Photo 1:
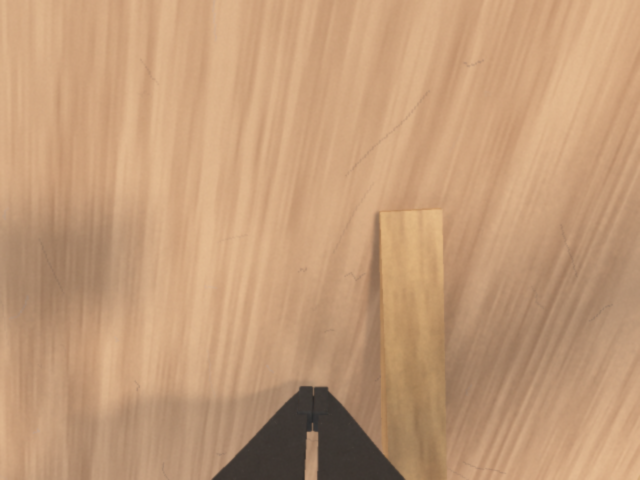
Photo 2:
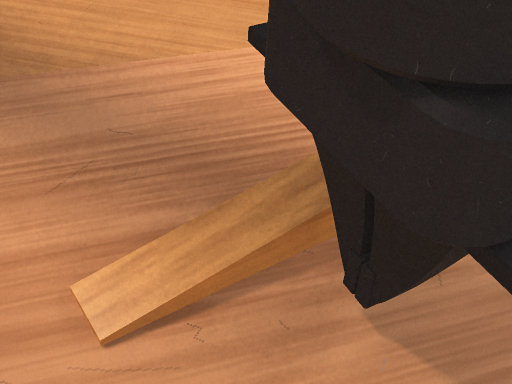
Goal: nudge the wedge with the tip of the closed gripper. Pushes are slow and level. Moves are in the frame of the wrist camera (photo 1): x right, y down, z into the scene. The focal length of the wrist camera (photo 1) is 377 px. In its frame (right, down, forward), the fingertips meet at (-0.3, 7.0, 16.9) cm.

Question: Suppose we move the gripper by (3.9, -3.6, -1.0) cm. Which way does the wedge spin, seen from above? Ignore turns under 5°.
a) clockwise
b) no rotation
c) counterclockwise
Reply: a
